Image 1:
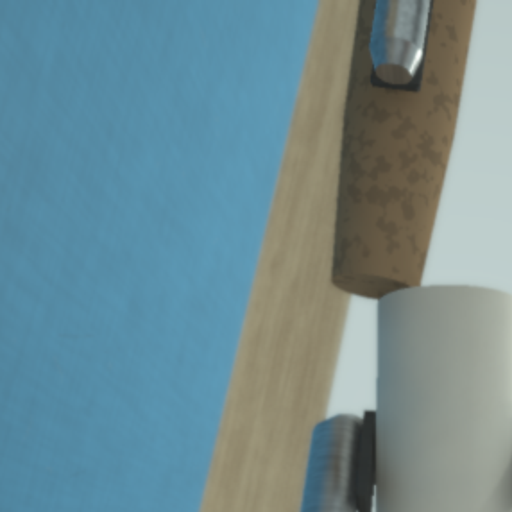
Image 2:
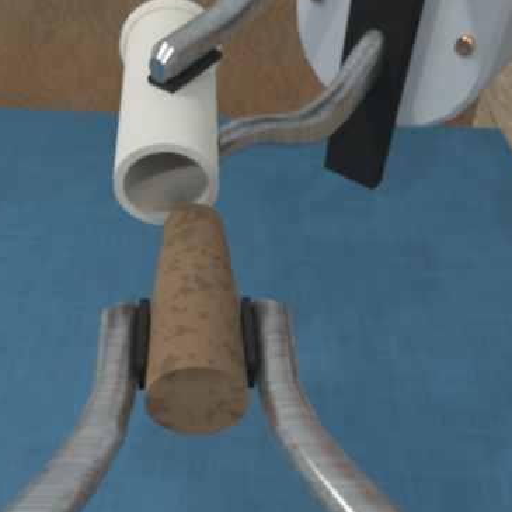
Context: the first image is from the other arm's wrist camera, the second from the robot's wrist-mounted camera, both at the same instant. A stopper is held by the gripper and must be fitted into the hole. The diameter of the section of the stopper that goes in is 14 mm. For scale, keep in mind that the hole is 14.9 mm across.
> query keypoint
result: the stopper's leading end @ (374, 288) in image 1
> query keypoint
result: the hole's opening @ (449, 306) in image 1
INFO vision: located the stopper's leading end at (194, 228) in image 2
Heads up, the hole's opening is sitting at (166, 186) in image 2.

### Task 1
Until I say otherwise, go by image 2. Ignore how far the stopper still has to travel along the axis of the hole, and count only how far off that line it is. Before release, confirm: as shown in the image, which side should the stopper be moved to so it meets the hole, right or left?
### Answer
Left

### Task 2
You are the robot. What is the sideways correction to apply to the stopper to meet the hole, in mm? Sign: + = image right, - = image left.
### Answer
-5.0 mm

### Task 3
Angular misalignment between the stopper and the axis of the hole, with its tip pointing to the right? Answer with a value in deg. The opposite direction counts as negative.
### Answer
0

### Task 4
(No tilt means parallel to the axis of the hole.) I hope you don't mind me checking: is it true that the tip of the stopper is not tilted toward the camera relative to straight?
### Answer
Yes

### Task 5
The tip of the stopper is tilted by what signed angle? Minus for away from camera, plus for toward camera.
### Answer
-8°

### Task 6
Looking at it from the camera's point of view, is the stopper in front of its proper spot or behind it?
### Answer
behind

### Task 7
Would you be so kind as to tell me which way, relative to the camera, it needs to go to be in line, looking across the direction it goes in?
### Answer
Toward the camera
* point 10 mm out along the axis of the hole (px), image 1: (449, 230)
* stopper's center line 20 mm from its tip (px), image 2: (195, 301)
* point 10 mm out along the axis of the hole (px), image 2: (164, 227)
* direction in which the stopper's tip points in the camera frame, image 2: [0.00, -0.69, 0.72]
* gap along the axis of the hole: 0.9 mm
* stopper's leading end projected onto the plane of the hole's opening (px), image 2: (194, 224)
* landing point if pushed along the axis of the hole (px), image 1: (374, 295)

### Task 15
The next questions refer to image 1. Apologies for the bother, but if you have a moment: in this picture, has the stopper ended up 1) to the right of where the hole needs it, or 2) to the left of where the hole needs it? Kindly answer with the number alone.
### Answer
2

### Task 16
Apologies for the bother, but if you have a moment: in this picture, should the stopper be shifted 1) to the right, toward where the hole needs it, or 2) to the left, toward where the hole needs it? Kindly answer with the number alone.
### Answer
1
